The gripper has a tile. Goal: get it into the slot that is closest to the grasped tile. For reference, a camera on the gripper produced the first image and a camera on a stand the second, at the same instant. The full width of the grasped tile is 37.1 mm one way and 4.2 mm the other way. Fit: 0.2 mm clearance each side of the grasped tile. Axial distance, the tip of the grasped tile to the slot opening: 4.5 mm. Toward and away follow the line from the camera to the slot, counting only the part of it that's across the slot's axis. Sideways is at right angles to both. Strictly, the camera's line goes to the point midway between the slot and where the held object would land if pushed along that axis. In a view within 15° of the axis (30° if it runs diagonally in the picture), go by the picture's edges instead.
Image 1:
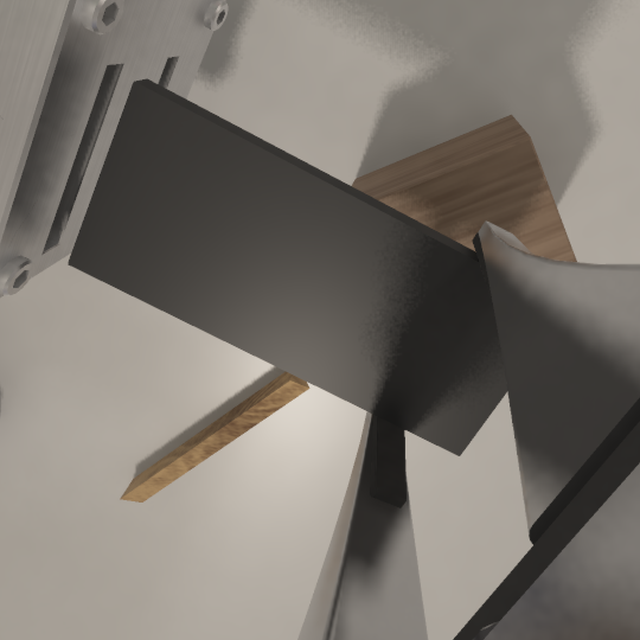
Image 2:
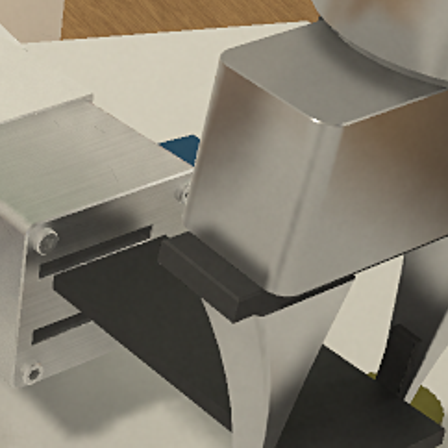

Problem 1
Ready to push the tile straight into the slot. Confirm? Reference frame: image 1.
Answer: Yes. It's lined up and straight, so push it straight in.
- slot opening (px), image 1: [81, 162]
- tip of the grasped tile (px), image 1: [105, 174]
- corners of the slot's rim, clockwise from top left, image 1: [107, 66], [123, 64], [59, 244], [42, 253]
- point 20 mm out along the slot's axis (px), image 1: [186, 216]
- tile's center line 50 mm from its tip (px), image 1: [359, 303]
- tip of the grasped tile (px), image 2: [109, 260]
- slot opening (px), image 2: [96, 251]
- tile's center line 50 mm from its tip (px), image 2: [264, 376]
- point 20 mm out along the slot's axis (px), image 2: [153, 294]
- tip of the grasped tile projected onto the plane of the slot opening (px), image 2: [96, 251]
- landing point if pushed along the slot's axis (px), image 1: [81, 162]
